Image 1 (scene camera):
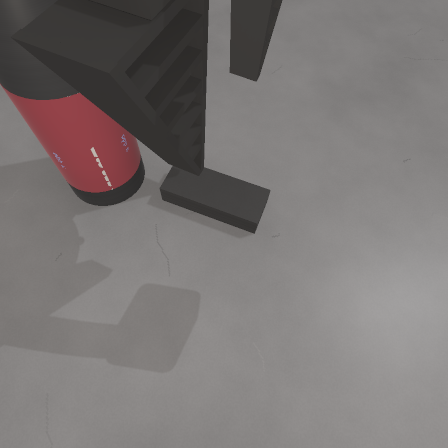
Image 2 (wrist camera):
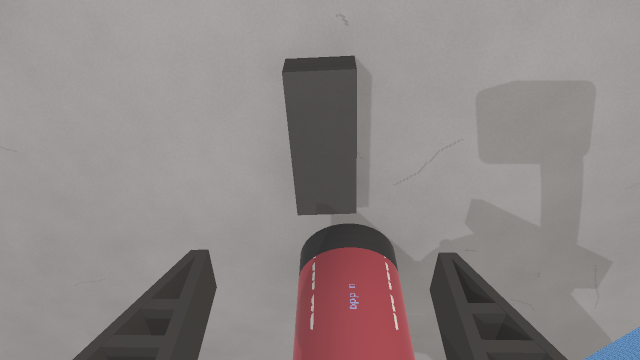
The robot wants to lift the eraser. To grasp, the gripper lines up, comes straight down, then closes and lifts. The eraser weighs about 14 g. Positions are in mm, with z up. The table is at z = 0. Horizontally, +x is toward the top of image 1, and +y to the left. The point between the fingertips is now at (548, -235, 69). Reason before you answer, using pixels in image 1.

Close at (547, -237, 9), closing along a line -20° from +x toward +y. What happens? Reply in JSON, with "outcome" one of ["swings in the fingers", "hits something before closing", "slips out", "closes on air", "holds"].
Open fingertips: (202, 233) and (234, 160)
Their height above the table: 9 mm
Way in: clear.
The fingers overlap it by 4 mm from their tips.
Width at the pads: 23 mm
Once gripped, the pads press on it head-on.
Weight: about 14 g
Center of mass: (215, 195), 3 mm horizontally from the middle of where it's gripped
The pads can hold that.
Answer: {"outcome": "holds"}
